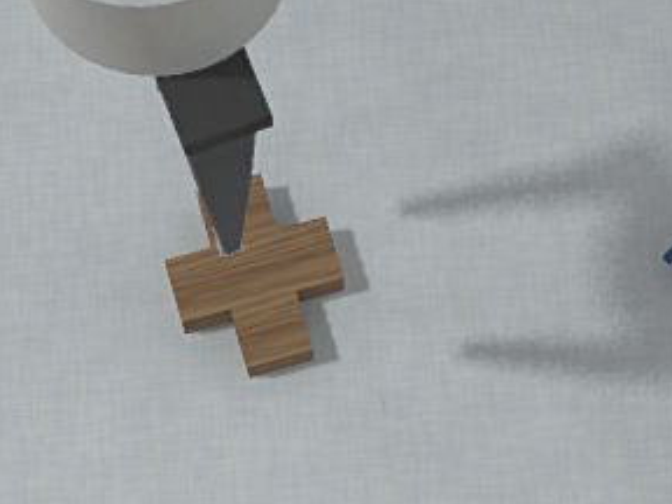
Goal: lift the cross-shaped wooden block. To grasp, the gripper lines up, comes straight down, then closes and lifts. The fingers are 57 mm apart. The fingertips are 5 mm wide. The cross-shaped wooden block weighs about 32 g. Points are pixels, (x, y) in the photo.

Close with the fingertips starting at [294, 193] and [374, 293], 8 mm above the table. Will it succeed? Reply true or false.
false
